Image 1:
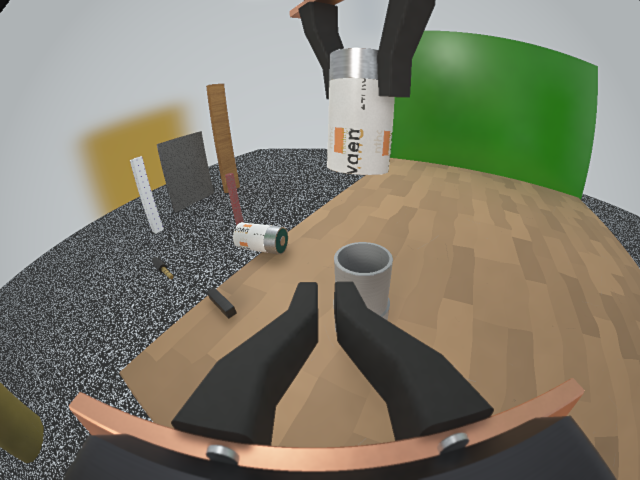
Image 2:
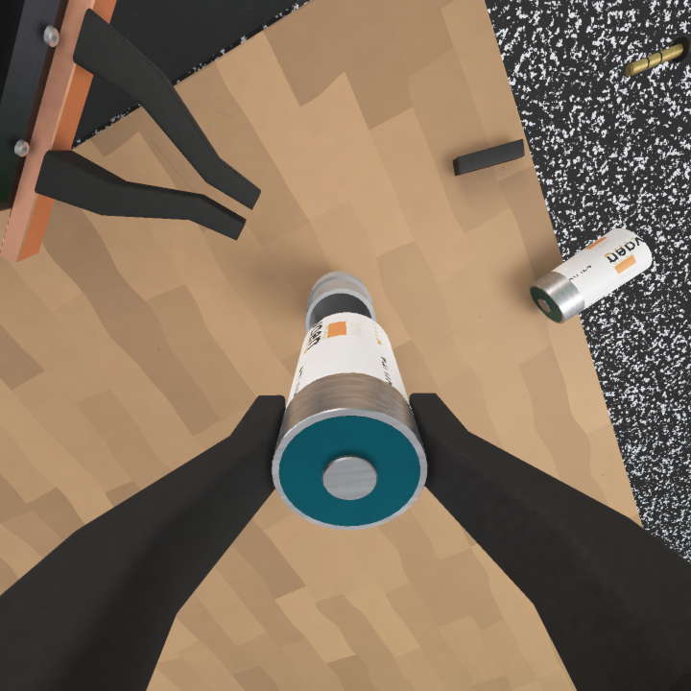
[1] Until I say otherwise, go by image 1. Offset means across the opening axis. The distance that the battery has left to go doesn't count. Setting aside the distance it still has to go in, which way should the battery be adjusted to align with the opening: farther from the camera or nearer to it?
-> Farther

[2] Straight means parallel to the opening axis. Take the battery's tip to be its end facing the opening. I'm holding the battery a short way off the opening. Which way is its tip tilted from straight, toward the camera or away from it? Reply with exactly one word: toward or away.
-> toward

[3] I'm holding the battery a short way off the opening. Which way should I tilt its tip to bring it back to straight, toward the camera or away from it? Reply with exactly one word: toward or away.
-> away

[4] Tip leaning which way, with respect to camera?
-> Toward the camera.

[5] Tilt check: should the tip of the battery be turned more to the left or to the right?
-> right

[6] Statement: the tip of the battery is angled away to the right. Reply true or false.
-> false

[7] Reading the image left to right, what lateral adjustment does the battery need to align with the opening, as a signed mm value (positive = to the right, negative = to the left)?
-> +3.5 mm

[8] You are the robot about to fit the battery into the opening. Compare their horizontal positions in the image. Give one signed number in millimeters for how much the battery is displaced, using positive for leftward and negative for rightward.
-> +3.5 mm
